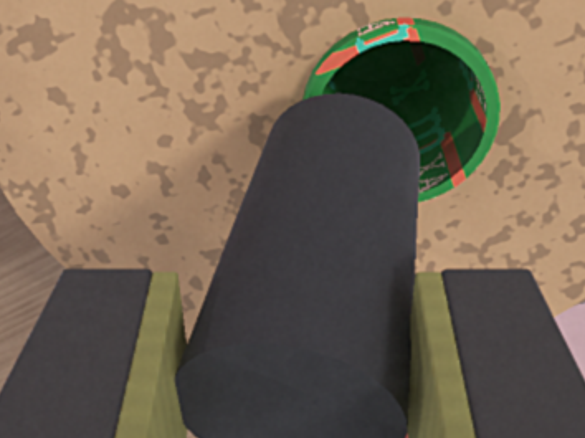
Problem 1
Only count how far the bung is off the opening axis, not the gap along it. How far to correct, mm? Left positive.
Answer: -8 mm
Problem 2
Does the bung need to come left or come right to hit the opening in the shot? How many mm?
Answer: Right, 8 mm
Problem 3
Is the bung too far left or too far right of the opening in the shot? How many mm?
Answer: Left, 8 mm
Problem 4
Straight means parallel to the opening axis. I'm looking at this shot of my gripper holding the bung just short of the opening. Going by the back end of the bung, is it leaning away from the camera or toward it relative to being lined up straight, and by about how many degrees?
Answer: Away from the camera, 9°
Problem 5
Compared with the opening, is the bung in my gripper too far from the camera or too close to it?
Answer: It's too far from the camera.
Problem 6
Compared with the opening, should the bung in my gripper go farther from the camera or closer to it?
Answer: It should go closer to the camera.
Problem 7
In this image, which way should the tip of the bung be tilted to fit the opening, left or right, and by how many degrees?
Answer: Left, 11 degrees
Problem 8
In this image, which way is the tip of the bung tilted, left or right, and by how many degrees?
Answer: Right, 11 degrees
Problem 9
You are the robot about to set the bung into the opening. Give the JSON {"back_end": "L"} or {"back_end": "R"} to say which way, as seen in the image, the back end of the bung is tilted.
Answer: {"back_end": "L"}
